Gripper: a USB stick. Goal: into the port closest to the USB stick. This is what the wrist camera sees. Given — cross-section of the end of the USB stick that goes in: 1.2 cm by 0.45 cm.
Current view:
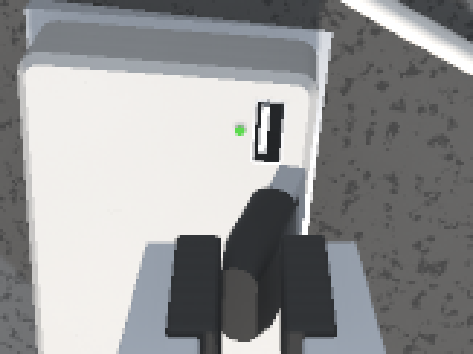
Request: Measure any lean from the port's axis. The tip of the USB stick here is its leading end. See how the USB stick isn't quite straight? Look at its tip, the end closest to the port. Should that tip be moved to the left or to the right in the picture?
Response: Left
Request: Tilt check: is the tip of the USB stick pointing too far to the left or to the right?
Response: right
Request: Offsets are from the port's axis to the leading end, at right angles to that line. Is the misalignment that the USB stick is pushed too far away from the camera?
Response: Yes
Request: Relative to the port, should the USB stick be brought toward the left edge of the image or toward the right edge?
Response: It should be brought toward the left edge.
